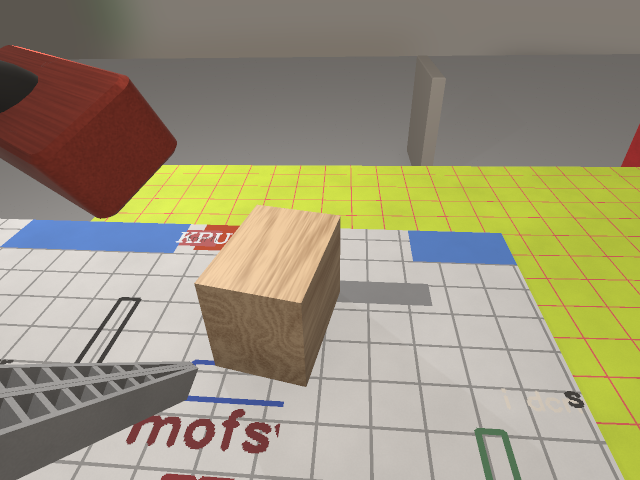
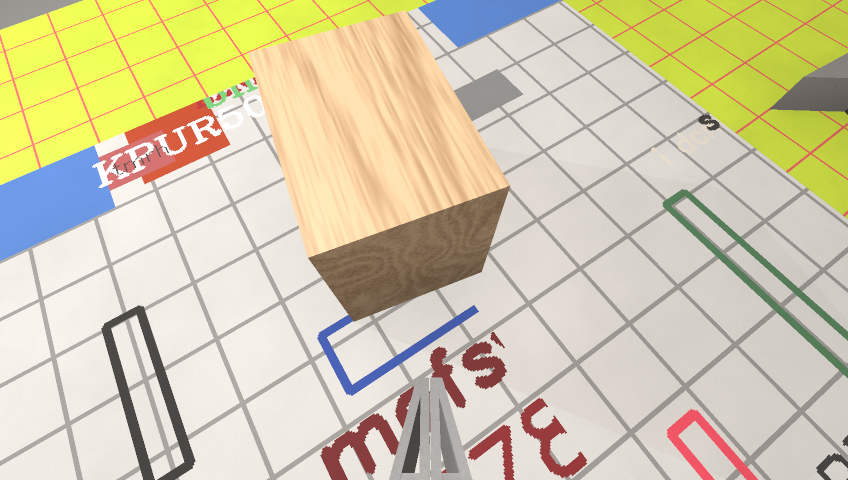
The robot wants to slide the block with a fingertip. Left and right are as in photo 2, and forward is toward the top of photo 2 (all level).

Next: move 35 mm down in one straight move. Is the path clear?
Yes.
